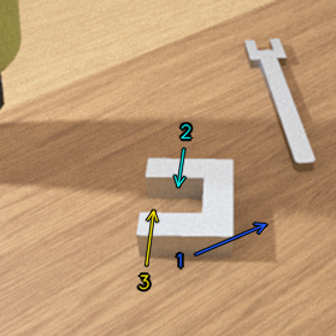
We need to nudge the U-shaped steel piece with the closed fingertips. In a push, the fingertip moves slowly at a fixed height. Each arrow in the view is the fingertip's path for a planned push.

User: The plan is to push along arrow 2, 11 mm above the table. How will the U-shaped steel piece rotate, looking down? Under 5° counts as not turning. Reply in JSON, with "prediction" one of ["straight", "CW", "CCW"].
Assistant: {"prediction": "CCW"}
